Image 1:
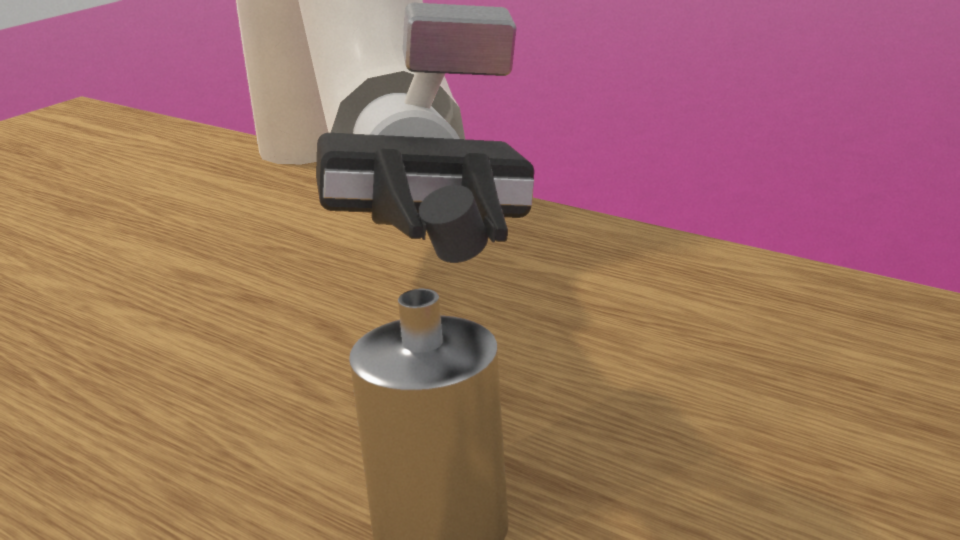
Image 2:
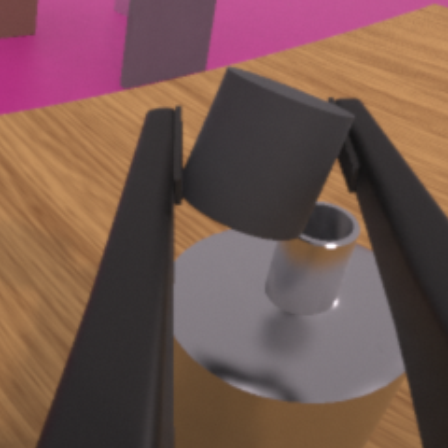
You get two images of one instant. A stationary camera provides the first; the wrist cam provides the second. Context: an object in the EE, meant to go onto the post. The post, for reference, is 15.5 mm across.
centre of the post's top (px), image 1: [418, 297]
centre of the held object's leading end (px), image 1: [461, 243]
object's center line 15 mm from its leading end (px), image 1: [450, 215]
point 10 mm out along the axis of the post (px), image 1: [415, 273]
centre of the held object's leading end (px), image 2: [238, 209]
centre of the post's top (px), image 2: [322, 221]
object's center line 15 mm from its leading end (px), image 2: [276, 126]
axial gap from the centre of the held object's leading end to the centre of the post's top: 1.30 cm
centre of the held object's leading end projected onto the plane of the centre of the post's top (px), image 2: [225, 267]
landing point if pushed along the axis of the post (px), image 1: [464, 274]
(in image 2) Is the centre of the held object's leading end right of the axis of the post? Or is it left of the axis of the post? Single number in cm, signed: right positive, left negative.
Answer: -1.47
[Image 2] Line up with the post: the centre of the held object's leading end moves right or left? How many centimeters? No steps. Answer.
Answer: 1.47 cm right
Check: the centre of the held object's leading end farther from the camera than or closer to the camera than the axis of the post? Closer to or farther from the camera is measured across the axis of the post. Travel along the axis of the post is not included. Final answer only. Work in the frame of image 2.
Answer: closer
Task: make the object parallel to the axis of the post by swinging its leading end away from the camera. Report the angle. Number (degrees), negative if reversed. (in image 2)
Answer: +19
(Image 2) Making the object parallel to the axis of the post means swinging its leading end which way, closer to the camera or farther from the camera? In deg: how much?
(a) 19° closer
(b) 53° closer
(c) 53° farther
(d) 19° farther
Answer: d
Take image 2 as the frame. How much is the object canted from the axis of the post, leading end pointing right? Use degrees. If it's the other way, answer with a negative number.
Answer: -10
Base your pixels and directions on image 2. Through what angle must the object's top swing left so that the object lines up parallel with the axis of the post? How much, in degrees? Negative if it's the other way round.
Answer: +10
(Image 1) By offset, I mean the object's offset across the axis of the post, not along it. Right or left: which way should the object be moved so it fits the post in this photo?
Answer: left
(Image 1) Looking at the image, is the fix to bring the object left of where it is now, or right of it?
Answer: The fix is to bring it left.
